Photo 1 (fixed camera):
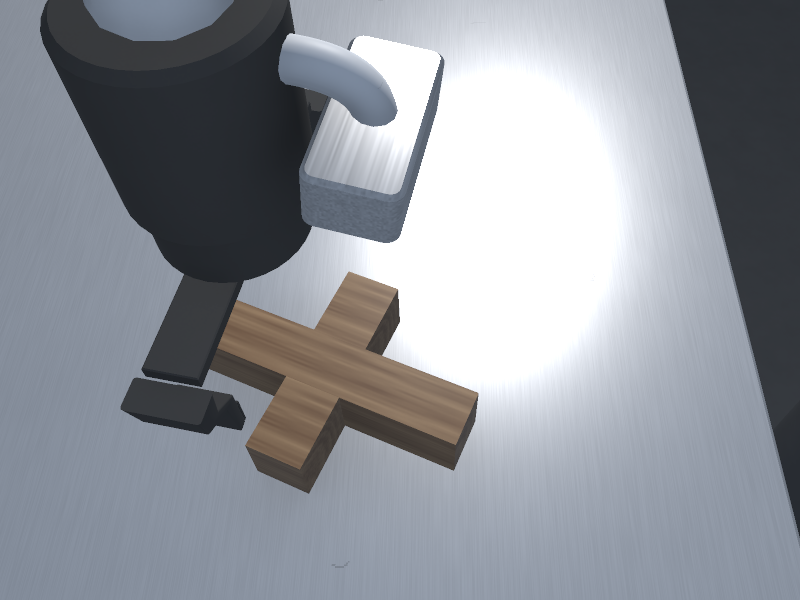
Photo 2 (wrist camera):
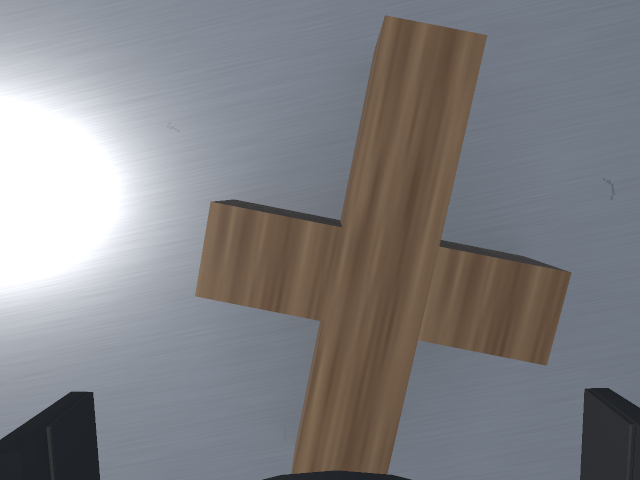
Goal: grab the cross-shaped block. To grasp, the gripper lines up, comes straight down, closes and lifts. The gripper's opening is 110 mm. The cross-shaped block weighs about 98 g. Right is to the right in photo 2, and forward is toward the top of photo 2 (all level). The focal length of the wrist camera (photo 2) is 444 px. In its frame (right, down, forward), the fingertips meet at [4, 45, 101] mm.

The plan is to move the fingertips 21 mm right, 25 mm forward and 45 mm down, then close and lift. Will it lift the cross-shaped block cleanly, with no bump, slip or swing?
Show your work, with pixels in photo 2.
Open fingertips: [231, 289] and [575, 285]
Their height above the table: 7 mm
Way in: a finger hits the cross-shaped block at [212, 299].
Answer: No

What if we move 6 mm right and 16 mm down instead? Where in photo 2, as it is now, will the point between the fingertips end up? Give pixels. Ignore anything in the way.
[358, 404]

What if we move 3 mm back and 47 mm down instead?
[334, 366]

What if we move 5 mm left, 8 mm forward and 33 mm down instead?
[319, 350]

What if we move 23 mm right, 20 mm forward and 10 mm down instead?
[431, 340]
